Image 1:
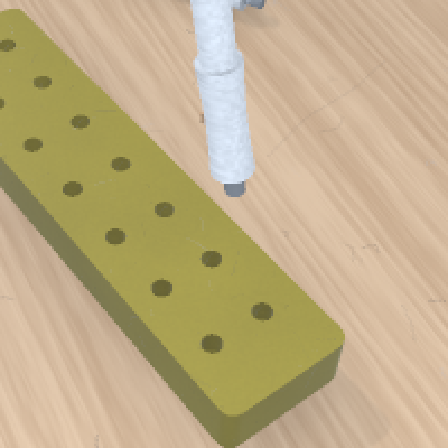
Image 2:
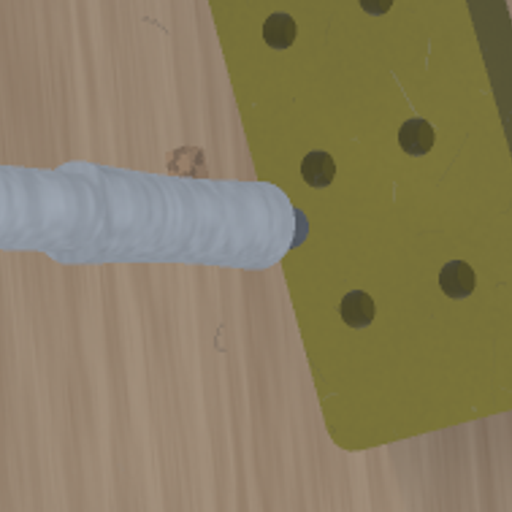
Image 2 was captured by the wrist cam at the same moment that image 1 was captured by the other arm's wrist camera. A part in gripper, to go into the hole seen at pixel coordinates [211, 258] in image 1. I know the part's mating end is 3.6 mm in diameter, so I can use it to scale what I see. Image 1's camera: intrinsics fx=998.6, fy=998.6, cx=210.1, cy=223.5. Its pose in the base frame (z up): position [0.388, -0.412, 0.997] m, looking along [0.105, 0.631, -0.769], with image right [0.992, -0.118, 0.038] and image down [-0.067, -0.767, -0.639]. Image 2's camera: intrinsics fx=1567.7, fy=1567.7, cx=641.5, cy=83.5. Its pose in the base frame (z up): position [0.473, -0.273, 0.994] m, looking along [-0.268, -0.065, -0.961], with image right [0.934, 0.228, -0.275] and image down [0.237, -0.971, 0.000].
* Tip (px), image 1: (235, 190)
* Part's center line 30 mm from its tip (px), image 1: (216, 44)
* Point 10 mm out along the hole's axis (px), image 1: (213, 226)
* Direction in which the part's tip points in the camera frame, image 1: [0.11, 0.69, 0.71]
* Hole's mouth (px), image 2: (416, 136)
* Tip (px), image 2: (292, 228)
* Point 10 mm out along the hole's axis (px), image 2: (374, 140)
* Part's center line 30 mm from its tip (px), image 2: (43, 210)
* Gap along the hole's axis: 27.5 mm
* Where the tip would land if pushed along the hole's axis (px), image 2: (420, 204)
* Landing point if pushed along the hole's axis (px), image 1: (227, 286)

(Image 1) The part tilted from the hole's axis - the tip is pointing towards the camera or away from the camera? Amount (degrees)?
Towards, 4°

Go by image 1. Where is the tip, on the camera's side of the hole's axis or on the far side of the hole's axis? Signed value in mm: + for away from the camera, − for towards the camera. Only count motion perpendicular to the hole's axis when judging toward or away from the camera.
-6.3

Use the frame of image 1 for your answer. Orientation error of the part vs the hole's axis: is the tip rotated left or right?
Right

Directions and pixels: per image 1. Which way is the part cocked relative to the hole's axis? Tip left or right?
Right

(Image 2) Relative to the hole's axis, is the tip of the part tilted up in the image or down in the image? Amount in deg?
Down, 8°
